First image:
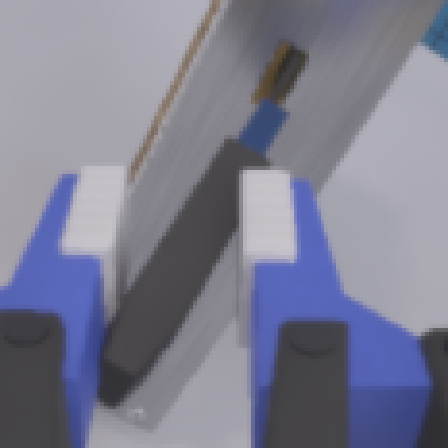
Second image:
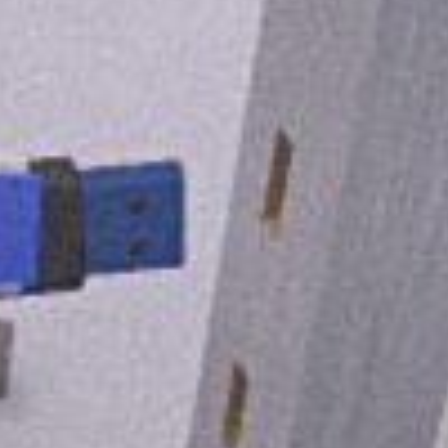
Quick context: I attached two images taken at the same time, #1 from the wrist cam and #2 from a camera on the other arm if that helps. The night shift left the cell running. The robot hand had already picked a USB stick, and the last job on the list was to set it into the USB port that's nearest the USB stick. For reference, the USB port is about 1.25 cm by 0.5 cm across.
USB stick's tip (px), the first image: (260, 130)
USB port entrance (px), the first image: (279, 78)
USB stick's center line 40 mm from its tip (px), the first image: (146, 322)
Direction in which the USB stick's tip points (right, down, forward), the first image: [0.40, -0.60, 0.70]
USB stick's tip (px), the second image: (183, 213)
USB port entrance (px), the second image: (277, 183)
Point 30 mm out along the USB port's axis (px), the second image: (24, 192)
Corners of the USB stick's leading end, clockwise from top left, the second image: (180, 157), (187, 177), (187, 268), (180, 247)
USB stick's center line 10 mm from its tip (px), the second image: (96, 221)
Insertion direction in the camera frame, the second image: [0.96, -0.06, 0.29]
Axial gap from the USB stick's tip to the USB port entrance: 0.0109 m
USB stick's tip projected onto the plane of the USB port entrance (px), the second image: (273, 209)
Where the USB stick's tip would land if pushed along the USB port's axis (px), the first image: (270, 95)

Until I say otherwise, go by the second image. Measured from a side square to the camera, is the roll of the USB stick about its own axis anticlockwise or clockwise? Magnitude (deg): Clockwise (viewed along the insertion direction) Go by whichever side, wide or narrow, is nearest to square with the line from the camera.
Clockwise, 32°

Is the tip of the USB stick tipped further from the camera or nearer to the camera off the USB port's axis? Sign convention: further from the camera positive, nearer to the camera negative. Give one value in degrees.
-11

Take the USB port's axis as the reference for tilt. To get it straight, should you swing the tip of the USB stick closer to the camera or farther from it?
farther

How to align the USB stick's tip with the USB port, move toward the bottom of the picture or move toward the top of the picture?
Up

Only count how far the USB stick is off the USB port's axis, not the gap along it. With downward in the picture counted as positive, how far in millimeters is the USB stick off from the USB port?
+3.0 mm

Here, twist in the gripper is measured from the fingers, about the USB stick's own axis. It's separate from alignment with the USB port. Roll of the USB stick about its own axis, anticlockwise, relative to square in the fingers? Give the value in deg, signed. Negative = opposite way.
-22

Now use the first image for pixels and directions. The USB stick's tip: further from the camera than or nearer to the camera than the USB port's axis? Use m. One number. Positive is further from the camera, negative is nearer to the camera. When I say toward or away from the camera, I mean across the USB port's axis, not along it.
+0.0033
